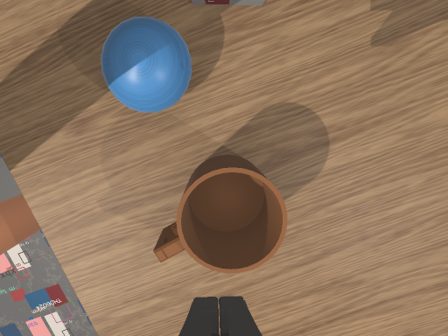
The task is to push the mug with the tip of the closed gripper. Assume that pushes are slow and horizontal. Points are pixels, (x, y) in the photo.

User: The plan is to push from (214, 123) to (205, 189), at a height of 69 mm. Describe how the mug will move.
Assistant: It slides, and turns counterclockwise by about 5° (seen from above).
